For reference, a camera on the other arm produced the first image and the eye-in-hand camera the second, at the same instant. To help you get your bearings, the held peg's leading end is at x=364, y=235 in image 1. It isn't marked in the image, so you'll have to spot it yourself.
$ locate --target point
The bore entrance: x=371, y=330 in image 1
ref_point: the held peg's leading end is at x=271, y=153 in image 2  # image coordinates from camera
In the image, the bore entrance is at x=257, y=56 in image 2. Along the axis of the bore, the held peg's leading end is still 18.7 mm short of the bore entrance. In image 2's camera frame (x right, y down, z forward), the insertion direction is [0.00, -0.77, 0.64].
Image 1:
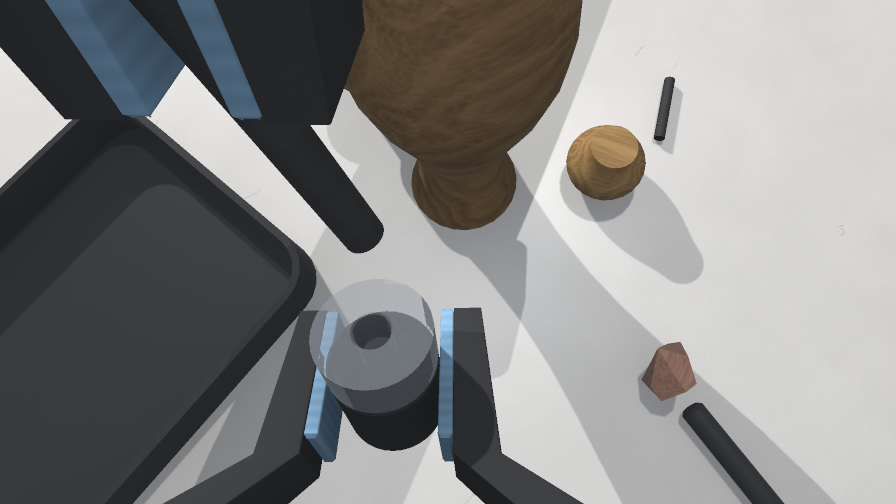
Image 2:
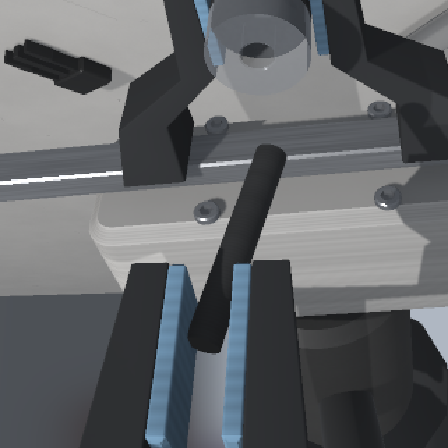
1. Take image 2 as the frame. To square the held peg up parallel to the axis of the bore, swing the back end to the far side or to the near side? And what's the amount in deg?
6° to the near side
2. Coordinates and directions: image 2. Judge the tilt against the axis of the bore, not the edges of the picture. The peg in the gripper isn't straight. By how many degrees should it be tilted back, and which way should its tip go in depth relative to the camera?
6°, tip away from the camera
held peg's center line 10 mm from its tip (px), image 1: x=307, y=165
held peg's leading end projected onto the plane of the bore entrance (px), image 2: x=275, y=55
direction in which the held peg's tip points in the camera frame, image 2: [0.26, -0.79, 0.55]
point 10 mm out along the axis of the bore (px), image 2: x=254, y=106
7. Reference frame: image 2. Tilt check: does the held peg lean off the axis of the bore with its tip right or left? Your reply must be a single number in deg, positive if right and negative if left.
15
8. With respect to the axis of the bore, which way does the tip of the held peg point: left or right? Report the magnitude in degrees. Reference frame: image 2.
15° right
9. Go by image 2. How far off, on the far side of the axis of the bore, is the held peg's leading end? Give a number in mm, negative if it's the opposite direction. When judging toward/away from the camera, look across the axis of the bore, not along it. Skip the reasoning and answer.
0
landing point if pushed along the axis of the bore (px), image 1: x=392, y=331
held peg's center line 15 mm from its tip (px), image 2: x=235, y=255
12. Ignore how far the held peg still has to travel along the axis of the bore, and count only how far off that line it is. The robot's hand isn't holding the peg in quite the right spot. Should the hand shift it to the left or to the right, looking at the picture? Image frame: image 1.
It should shift it to the left.
